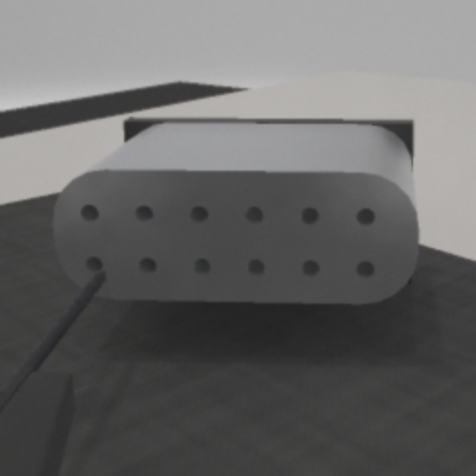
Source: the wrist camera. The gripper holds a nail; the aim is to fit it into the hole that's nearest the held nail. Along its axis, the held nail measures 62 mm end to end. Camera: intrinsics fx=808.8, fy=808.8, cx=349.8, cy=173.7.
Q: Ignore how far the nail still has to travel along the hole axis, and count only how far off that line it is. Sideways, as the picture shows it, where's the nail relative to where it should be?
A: Too far right

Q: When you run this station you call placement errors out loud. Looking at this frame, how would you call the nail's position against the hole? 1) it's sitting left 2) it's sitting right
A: 2

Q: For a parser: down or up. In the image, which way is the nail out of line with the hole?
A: down

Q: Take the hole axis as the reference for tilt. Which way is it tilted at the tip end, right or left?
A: left
